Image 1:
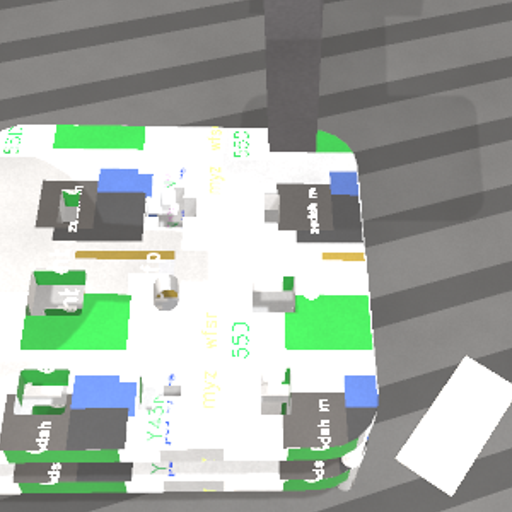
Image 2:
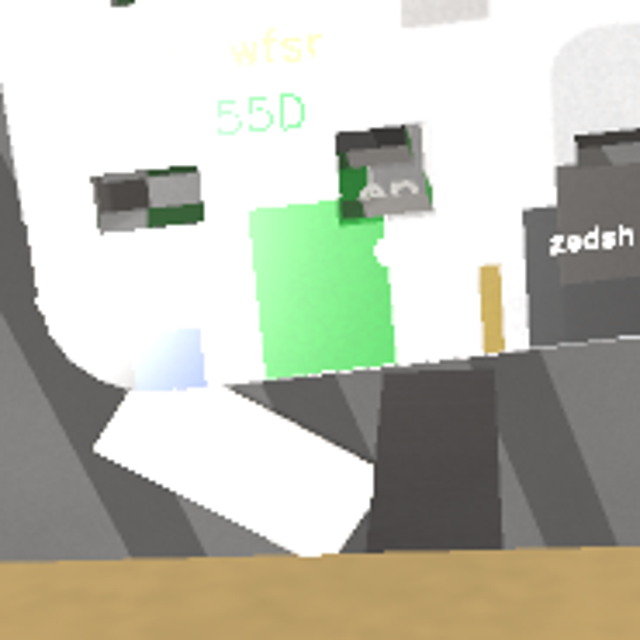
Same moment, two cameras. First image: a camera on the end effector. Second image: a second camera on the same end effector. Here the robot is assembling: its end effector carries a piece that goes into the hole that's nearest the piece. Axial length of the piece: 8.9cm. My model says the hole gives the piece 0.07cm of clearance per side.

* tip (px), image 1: (292, 133)
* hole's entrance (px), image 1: (274, 293)
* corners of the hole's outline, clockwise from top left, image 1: (252, 275), (294, 275), (295, 311), (253, 311)
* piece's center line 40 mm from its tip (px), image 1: (293, 5)
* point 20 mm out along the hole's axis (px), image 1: (277, 250)
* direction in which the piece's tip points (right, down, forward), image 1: [-0.02, 0.49, 0.87]
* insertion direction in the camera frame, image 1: [-0.07, 0.61, 0.79]
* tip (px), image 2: (440, 420)
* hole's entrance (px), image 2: (384, 173)
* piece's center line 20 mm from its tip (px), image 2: (438, 518)
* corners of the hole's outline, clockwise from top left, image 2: (334, 133), (427, 123), (434, 211), (342, 222)
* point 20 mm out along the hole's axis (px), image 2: (405, 229)
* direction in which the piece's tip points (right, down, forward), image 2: [0.03, -0.36, 0.93]
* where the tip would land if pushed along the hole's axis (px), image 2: (364, 184)
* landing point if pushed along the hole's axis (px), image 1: (278, 301)
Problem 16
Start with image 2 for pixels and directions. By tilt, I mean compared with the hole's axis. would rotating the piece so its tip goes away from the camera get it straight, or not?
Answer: no
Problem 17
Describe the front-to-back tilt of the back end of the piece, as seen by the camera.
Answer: Leaning toward the camera
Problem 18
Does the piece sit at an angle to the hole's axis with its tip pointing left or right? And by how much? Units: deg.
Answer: right, 7 deg
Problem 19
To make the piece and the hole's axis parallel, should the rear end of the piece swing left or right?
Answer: right
